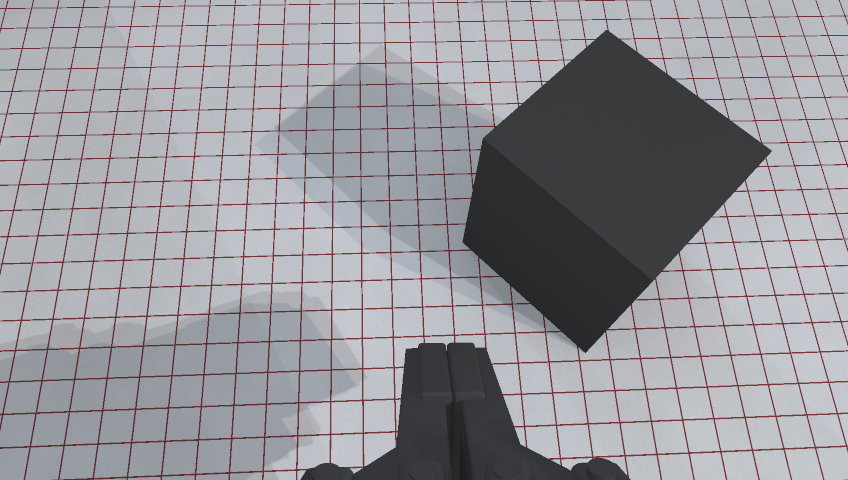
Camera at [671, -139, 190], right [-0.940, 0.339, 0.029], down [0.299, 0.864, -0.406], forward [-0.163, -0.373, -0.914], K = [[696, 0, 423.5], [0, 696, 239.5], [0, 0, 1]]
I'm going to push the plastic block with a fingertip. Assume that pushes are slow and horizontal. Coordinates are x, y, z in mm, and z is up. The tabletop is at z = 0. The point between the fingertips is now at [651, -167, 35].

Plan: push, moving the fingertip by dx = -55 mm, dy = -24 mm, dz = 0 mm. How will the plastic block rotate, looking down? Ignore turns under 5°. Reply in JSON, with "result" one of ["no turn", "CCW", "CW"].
{"result": "CCW"}
